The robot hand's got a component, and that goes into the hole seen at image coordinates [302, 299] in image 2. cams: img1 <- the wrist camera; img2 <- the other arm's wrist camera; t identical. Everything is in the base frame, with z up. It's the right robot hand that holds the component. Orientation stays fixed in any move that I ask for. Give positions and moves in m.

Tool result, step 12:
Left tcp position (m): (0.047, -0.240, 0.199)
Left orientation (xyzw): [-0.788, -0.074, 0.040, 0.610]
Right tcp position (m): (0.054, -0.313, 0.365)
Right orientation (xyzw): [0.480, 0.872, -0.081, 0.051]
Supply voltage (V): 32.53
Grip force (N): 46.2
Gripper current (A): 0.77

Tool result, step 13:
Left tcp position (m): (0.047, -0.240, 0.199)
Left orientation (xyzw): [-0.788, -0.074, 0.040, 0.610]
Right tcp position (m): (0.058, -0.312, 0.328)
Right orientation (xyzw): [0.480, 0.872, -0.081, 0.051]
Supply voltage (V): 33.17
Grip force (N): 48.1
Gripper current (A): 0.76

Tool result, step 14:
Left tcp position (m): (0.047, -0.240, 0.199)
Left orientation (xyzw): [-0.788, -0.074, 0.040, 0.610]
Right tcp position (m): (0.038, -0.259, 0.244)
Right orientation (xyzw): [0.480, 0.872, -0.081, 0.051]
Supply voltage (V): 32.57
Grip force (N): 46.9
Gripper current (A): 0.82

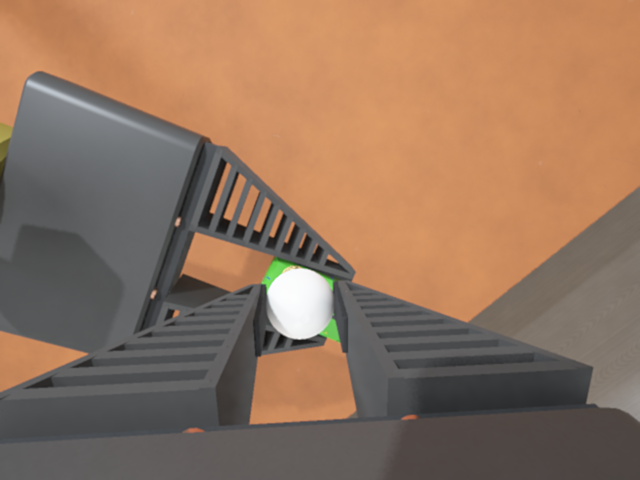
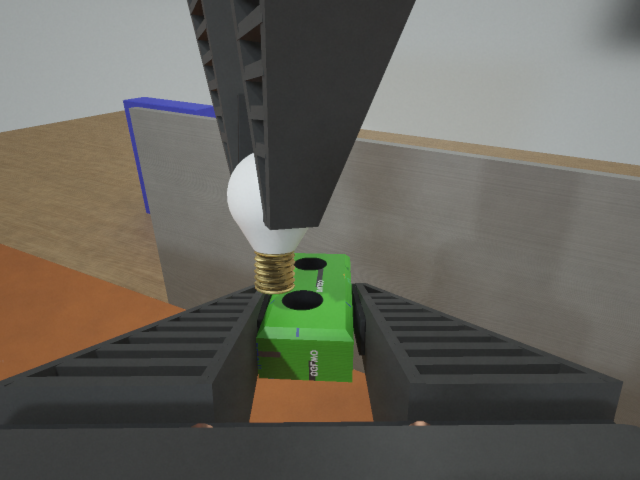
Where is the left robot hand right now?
(0.047, -0.240, 0.199)

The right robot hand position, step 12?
(0.054, -0.313, 0.365)
